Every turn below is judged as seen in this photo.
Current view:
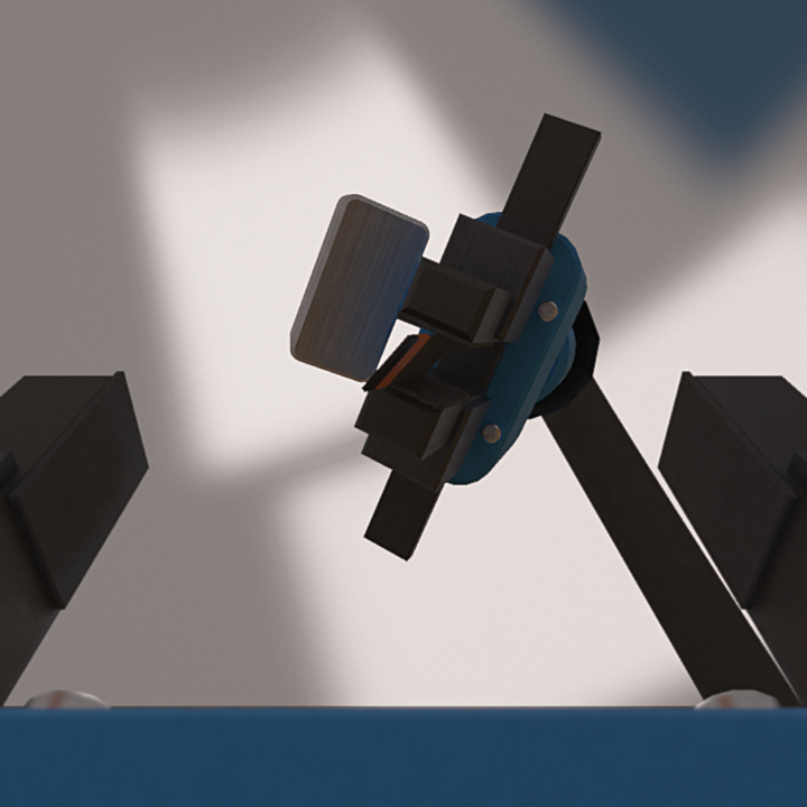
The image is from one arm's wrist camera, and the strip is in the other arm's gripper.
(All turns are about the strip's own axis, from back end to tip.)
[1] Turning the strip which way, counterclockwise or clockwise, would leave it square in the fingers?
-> counterclockwise
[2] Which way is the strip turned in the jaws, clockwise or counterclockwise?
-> clockwise
